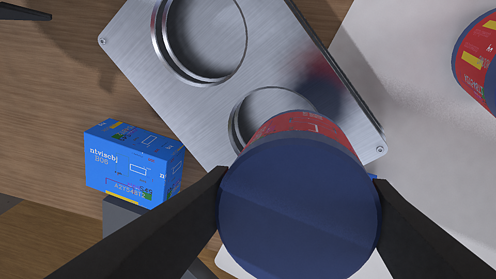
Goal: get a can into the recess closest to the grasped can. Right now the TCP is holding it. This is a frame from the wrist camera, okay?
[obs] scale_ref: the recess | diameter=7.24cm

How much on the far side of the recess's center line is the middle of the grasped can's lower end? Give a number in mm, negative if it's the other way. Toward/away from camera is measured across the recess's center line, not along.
-14.2
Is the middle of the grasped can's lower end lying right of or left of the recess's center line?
Right
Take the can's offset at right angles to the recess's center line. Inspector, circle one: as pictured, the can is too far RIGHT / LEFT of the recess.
Right
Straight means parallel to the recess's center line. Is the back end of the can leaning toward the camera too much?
Yes
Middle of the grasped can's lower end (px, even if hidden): [298, 159]
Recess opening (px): [274, 134]
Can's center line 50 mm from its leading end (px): [296, 189]
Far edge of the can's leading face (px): [281, 199]
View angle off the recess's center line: 26°
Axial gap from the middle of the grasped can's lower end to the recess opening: 48.2 mm
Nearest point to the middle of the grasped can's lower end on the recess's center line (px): [259, 163]
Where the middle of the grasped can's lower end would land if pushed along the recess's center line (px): [307, 129]
